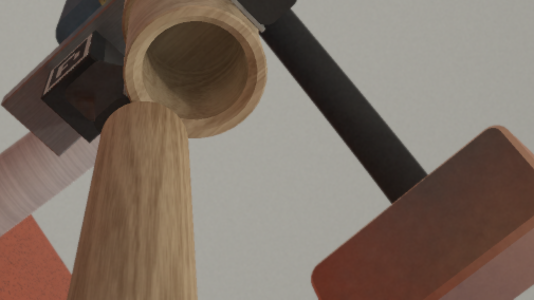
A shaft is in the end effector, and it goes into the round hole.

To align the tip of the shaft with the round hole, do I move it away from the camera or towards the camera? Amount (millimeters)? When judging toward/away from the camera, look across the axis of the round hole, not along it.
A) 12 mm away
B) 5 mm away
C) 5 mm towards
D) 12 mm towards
D

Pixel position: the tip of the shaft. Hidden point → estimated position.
(144, 142)

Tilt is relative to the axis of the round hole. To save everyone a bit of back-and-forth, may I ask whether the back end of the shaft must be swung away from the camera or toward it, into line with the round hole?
Away

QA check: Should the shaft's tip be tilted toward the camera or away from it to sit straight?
The tip should be tilted 4° toward the camera.

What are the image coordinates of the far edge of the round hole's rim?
(195, 123)

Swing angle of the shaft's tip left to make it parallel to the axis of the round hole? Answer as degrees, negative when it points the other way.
0

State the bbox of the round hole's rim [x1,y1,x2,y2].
[141, 24, 248, 122]

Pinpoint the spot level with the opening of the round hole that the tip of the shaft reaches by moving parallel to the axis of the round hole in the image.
(144, 133)

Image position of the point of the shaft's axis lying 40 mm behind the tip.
(135, 255)

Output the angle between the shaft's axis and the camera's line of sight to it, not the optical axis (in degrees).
23°

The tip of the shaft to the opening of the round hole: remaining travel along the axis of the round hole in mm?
4 mm

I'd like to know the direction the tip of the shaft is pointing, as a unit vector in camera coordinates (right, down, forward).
[0.02, -0.25, 0.97]

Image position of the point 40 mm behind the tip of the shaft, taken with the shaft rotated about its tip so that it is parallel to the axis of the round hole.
(138, 274)

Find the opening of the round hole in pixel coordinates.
(195, 74)

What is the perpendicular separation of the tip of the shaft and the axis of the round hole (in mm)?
15 mm
